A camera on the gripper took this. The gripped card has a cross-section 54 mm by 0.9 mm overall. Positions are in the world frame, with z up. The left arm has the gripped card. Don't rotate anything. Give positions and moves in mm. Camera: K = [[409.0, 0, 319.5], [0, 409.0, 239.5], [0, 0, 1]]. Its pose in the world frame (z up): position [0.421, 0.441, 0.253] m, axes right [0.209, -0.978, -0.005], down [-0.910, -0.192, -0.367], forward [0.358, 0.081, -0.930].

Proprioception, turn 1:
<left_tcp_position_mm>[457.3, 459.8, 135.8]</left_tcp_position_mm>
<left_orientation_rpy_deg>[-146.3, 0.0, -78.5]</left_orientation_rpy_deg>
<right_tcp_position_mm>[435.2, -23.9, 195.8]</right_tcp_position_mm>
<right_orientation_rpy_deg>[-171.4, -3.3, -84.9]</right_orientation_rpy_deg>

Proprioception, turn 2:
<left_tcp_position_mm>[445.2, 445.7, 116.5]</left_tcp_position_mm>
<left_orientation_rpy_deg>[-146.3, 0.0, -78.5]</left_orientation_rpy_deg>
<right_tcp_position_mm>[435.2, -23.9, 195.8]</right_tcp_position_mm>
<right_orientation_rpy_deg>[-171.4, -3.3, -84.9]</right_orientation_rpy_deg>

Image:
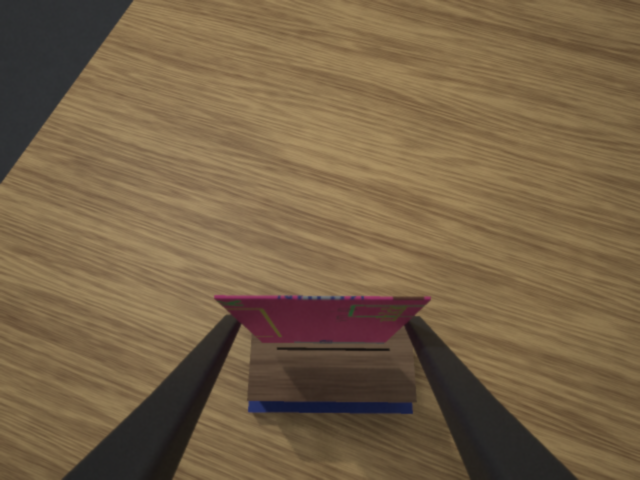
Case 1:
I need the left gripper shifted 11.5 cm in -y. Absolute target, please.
[445.2, 330.7, 116.5]
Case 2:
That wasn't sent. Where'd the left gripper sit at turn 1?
[457.3, 459.8, 135.8]
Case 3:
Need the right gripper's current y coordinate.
-23.9
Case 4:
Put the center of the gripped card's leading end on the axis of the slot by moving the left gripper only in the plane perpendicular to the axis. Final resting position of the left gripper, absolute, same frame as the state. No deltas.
[445.2, 440.7, 116.5]
